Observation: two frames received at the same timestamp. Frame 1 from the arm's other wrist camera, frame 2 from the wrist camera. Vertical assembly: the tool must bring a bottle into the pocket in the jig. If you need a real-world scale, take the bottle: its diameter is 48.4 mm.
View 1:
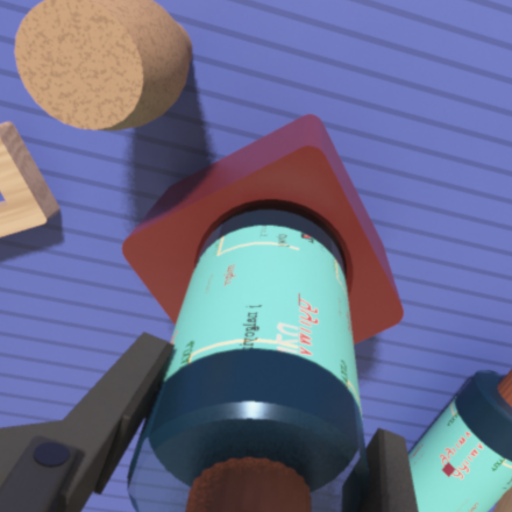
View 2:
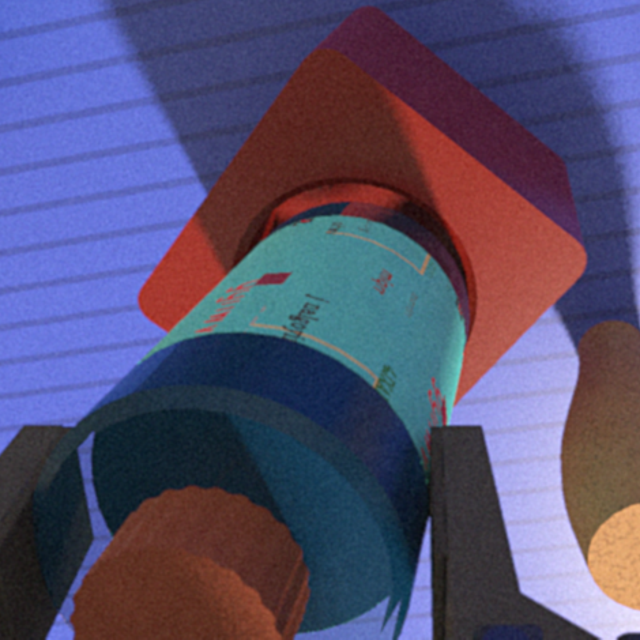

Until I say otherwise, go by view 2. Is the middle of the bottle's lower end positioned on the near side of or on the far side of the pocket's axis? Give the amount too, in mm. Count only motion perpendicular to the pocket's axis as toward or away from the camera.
far side, 1 mm
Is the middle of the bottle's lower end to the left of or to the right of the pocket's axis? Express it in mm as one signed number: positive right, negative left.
2
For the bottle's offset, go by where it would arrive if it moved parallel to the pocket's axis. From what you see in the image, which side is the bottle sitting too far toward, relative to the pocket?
The right
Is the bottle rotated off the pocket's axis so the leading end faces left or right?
right
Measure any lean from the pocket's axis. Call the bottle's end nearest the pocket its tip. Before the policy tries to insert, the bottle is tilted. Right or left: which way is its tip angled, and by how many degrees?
Right, 4.2 degrees
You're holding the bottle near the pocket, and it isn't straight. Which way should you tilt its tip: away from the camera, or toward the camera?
toward
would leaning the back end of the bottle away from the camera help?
yes
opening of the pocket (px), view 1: (274, 275)
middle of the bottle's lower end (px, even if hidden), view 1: (272, 275)
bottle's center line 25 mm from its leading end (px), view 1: (268, 316)
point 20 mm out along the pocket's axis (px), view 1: (271, 301)
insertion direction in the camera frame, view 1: [-0.08, -0.46, 0.88]
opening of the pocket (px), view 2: (352, 297)
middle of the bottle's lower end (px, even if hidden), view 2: (356, 310)
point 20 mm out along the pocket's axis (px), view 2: (338, 339)
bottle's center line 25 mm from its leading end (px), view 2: (331, 356)
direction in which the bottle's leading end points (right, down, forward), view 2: [0.13, -0.35, 0.93]
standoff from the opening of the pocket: 3 mm
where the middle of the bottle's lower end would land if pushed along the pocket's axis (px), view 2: (359, 303)
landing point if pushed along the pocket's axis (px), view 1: (272, 271)
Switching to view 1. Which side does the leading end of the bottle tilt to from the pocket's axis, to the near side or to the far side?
near side
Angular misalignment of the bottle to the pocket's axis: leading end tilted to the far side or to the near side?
near side
